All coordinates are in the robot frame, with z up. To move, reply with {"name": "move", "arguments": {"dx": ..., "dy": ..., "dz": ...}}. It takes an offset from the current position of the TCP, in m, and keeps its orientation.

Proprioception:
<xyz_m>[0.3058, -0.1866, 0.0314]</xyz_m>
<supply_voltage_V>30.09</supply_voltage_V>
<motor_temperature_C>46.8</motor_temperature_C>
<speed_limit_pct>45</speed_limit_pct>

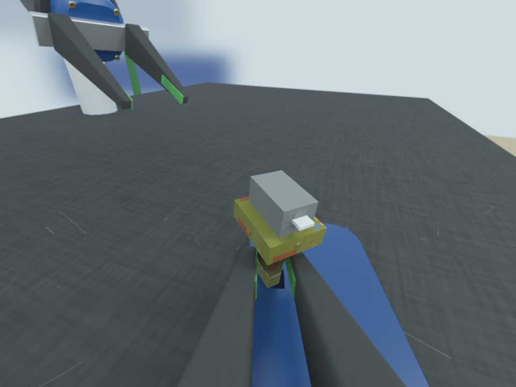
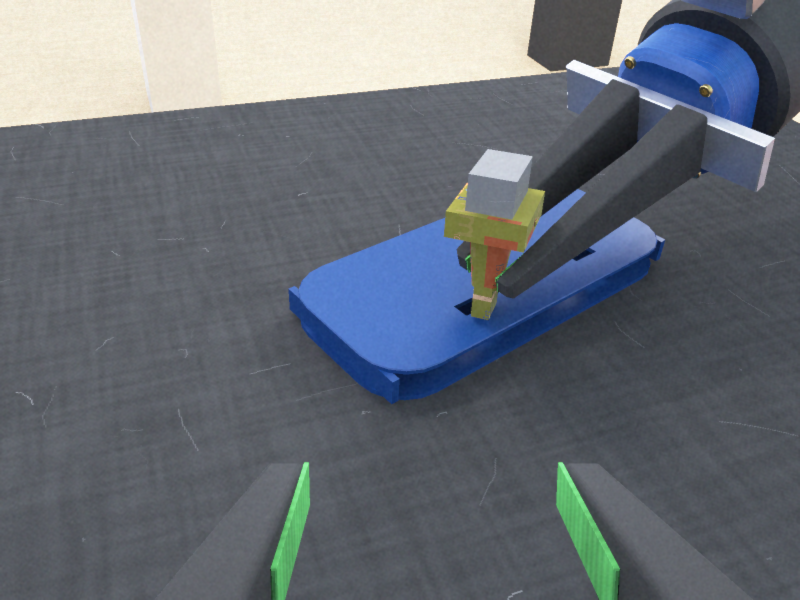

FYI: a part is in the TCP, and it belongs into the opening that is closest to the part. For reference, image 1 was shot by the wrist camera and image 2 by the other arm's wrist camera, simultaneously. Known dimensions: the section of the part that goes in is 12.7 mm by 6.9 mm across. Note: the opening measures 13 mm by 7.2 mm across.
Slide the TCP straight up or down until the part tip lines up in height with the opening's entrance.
{"name": "move", "arguments": {"dx": 0.0000, "dy": 0.0000, "dz": -0.0010}}
